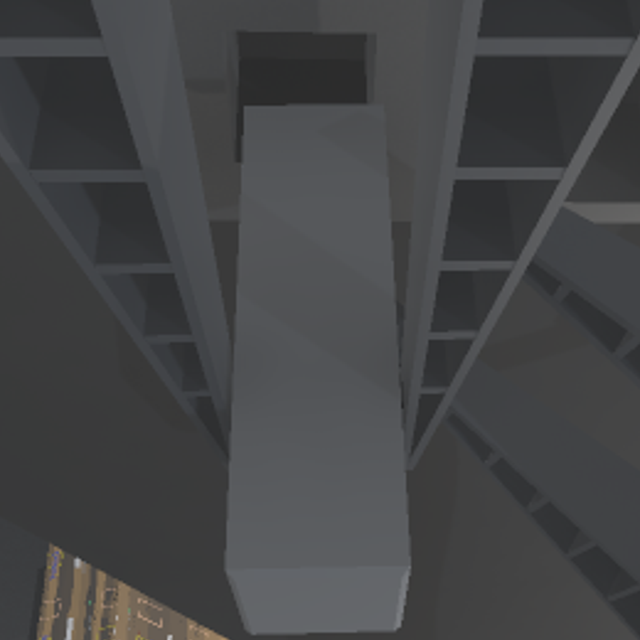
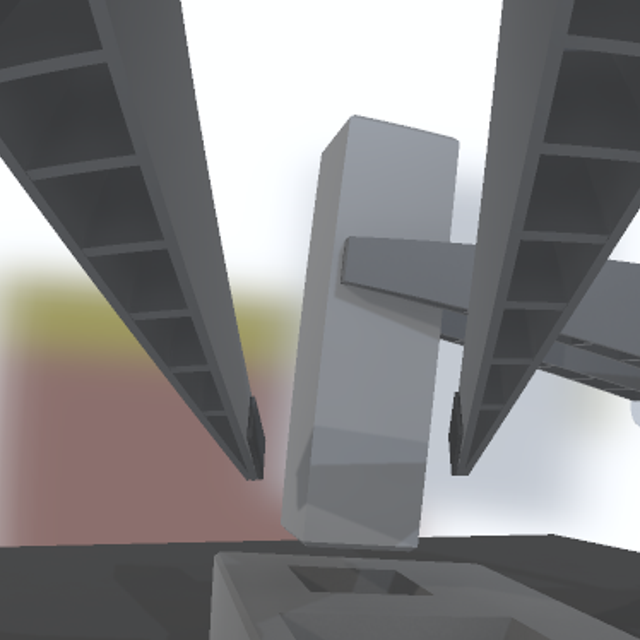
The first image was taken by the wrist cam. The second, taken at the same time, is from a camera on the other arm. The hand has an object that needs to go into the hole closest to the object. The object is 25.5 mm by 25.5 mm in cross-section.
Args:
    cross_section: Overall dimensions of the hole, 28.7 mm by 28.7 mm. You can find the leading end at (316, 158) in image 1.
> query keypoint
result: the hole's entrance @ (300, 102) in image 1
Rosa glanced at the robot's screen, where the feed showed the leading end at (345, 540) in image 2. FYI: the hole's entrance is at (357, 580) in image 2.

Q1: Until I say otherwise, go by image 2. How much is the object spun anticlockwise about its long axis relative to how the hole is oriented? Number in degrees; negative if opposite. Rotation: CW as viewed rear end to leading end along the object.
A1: 1
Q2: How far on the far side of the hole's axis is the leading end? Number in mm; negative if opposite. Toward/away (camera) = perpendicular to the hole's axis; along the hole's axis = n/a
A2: -4.2
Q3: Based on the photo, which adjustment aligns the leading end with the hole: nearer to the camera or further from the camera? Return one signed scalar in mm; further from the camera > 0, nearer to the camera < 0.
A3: 4.2
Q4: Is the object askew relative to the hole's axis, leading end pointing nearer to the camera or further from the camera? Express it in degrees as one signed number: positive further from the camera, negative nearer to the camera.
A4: 0
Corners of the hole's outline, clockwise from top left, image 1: (218, 30), (377, 33), (370, 163), (234, 162)
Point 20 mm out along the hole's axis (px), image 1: (300, 176)
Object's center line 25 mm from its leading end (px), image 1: (317, 255)
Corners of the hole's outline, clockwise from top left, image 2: (286, 565), (395, 570), (435, 595), (310, 591)
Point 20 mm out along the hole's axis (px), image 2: (365, 495)
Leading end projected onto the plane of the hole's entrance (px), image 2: (341, 582)
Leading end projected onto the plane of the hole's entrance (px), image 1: (316, 123)
